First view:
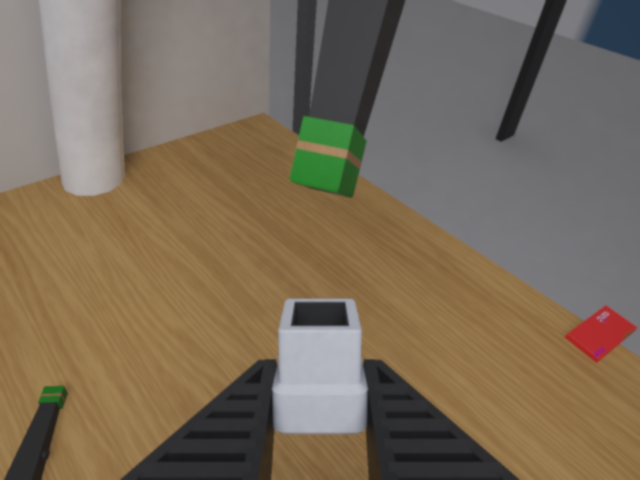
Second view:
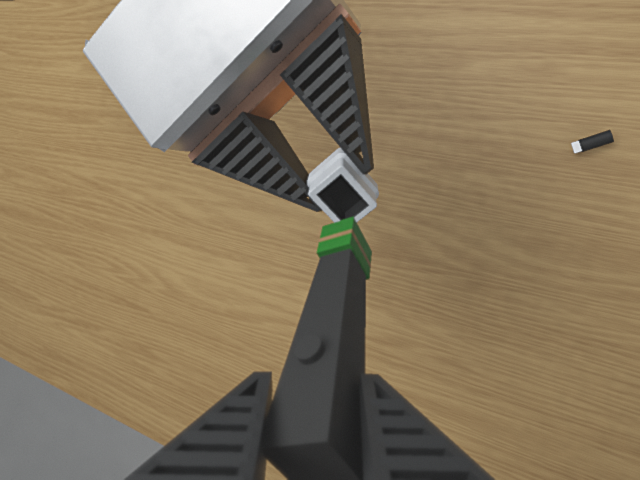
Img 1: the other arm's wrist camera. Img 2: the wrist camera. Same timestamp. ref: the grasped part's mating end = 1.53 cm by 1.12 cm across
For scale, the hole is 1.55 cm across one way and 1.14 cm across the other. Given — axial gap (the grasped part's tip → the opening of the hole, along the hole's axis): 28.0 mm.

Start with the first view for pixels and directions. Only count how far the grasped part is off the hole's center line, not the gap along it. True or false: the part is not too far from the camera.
False
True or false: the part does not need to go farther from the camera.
True
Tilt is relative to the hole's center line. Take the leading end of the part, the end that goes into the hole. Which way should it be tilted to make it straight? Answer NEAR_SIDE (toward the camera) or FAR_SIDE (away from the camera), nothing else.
FAR_SIDE
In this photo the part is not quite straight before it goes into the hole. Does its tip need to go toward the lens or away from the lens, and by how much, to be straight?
Away from the lens, 7°
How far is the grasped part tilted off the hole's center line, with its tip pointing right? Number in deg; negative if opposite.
-13
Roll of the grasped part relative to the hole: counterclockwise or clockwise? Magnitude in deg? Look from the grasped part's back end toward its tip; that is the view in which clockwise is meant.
clockwise, 17°
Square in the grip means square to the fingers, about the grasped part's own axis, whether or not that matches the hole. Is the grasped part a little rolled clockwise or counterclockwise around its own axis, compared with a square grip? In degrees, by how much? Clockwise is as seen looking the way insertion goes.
counterclockwise, 27°
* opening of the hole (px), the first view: (319, 313)
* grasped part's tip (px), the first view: (322, 190)
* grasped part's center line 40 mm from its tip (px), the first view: (364, 14)
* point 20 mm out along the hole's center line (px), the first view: (319, 227)
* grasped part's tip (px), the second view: (347, 237)
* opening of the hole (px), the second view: (342, 200)
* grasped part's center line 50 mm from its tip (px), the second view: (328, 362)
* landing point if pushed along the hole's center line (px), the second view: (347, 207)
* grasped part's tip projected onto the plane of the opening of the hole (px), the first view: (322, 307)
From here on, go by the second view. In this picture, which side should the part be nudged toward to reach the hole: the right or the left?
It should be nudged toward the left.
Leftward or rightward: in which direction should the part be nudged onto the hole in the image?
Leftward
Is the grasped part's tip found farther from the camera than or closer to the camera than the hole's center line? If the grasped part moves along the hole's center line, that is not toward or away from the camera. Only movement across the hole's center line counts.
farther
